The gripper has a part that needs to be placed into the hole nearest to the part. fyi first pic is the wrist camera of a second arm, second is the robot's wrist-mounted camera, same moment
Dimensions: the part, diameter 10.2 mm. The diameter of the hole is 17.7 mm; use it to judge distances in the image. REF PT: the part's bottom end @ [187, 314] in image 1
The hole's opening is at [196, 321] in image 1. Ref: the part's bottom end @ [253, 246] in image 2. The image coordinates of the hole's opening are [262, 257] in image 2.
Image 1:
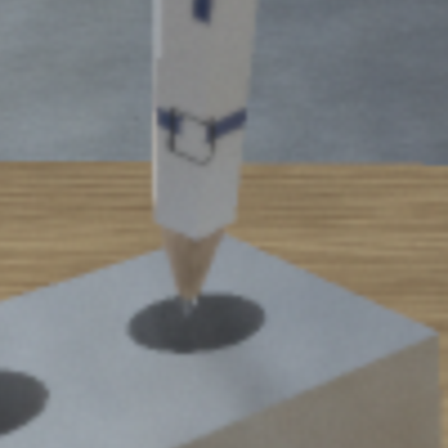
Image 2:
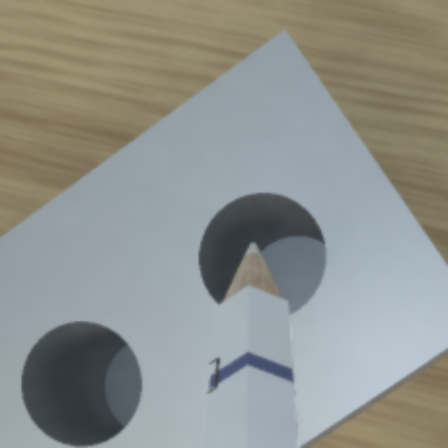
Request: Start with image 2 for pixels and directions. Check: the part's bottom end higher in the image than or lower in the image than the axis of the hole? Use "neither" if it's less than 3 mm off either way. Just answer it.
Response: neither
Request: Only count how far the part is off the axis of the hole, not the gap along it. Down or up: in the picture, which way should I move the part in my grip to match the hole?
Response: down
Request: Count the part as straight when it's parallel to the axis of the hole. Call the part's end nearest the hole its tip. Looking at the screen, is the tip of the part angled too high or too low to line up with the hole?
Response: Too high
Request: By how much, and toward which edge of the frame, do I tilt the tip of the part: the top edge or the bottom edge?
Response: 31° toward the bottom edge
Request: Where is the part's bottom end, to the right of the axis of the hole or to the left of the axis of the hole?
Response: Left
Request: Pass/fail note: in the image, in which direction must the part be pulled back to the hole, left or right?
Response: Right
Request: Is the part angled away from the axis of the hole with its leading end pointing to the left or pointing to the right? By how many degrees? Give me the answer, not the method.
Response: Left, 8 deg
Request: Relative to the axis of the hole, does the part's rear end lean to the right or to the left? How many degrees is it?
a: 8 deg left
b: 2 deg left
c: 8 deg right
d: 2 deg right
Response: c
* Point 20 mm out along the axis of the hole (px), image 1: [178, 172]
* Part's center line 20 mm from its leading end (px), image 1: [192, 219]
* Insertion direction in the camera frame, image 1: [0.02, 0.86, 0.51]
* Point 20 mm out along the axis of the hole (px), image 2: [237, 236]
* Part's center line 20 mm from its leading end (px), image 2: [253, 313]
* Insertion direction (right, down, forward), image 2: [0.15, -0.01, 0.99]
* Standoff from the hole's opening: 0.4 mm
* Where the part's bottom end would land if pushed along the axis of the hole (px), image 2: [253, 246]
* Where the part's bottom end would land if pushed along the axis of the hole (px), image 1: [187, 317]
